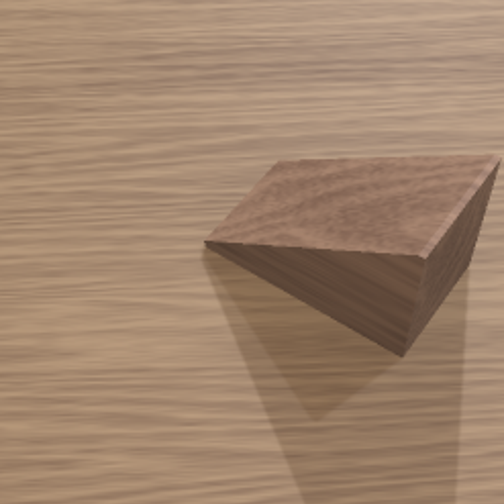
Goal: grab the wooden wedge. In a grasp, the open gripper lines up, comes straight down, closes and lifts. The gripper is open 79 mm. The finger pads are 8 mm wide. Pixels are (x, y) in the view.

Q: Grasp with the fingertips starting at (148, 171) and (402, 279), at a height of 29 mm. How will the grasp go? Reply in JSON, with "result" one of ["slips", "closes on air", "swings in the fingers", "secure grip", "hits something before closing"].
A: {"result": "hits something before closing"}
